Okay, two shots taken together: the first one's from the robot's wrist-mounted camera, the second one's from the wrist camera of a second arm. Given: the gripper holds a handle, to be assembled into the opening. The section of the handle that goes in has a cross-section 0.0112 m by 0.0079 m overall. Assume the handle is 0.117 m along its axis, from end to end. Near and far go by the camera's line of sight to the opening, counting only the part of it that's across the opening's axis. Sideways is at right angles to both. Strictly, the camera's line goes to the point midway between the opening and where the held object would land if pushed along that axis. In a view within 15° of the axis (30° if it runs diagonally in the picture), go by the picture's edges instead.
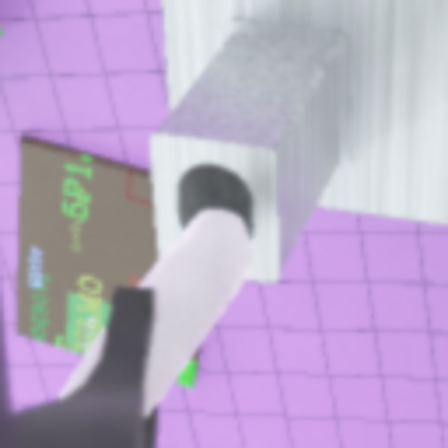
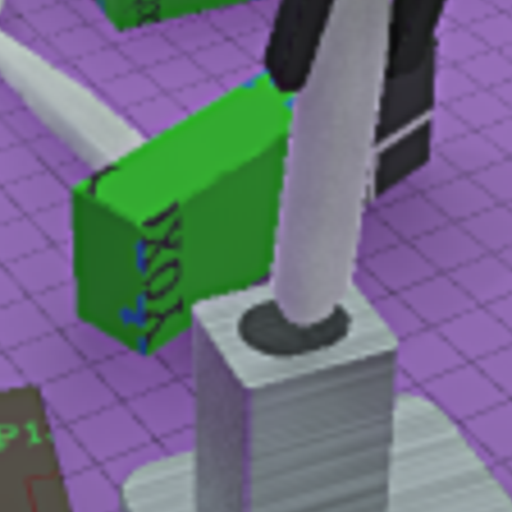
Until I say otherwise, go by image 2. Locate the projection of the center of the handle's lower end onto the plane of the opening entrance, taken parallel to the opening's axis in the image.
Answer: [305, 344]
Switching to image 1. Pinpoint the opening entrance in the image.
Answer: [215, 210]
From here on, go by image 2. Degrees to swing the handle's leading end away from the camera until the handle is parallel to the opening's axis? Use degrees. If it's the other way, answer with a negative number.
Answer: 2.9
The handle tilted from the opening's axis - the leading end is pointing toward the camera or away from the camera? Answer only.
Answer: Toward
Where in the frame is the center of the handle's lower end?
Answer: [306, 311]
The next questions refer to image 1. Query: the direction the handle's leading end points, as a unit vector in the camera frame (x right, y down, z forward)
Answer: [0.28, -0.52, 0.81]
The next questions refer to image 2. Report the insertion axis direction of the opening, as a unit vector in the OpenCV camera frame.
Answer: [0.04, 0.81, 0.58]
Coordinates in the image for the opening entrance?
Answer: [294, 324]
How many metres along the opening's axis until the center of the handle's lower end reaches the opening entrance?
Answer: 0.0054 m
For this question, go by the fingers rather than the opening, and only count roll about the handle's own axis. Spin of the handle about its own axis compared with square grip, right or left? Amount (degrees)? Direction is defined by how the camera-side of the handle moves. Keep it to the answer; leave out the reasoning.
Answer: Right, 19.6°
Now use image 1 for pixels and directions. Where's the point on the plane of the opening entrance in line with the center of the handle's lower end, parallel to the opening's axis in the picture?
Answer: [243, 215]
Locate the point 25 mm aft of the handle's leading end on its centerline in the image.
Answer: [169, 316]
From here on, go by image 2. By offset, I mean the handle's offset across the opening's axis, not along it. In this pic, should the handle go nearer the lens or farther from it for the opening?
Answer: Farther
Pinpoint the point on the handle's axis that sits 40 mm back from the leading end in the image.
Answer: [346, 32]
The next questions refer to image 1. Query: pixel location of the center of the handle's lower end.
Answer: [231, 234]
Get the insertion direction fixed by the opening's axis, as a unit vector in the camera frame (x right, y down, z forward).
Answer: [0.28, -0.60, 0.75]
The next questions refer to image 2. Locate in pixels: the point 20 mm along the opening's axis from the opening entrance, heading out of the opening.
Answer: [297, 199]
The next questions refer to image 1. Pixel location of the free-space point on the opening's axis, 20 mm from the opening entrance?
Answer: [168, 283]
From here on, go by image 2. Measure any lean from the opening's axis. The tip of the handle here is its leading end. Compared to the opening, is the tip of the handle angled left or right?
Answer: Left.
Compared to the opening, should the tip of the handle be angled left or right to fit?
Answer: Right.
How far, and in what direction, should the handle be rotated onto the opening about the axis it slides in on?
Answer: 19.6 degrees clockwise
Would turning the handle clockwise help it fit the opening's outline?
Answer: Yes.
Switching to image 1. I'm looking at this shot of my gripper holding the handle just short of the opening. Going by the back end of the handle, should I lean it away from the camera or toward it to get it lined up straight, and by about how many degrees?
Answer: Away from the camera, 5.0°
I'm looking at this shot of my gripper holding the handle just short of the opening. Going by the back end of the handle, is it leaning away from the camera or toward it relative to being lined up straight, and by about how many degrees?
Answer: Toward the camera, 5.0°
